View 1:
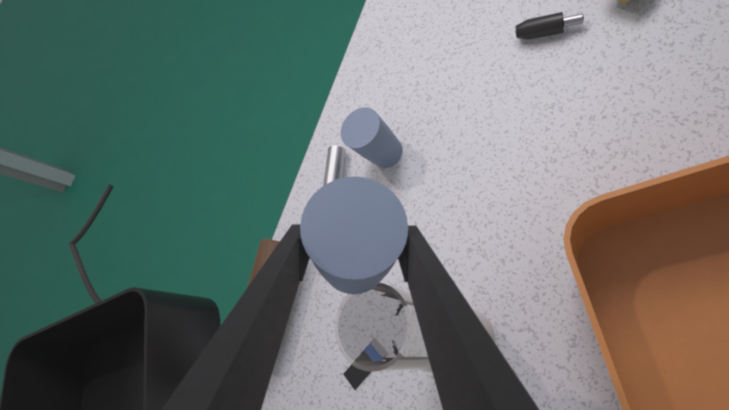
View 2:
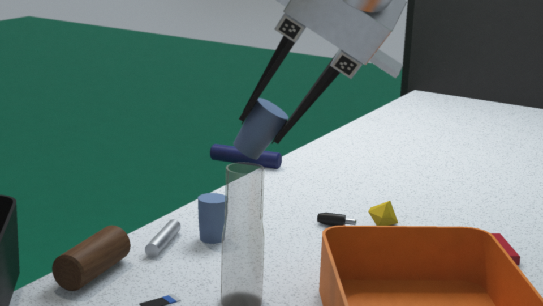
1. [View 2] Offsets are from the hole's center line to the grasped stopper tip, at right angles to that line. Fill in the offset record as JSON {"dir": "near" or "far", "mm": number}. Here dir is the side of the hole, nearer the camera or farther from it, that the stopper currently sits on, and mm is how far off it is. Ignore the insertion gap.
{"dir": "far", "mm": 20.8}
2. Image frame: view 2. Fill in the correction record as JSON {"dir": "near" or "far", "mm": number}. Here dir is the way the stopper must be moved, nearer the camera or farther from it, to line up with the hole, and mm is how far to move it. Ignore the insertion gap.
{"dir": "near", "mm": 20.8}
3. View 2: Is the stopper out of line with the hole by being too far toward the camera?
No
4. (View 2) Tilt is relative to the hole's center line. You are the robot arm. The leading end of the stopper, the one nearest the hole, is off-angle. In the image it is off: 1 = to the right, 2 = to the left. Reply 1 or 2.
2
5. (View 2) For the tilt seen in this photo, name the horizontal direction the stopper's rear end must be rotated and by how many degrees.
Left, 30°
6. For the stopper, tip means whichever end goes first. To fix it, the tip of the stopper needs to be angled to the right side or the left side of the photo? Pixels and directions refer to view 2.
It needs to be angled to the right side.
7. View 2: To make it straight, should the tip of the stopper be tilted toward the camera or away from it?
The tip should be tilted 3° toward the camera.
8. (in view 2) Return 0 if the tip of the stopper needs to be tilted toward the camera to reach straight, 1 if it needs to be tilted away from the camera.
0
